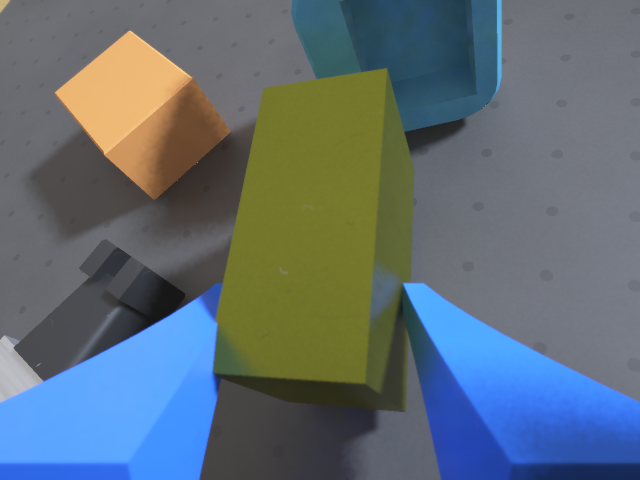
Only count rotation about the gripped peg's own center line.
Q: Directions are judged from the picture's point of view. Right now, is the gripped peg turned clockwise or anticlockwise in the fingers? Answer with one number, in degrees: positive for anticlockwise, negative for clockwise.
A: 19
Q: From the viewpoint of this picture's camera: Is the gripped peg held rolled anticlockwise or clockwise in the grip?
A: Anticlockwise
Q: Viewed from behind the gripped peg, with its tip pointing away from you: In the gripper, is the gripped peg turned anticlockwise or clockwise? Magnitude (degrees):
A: 19° anticlockwise
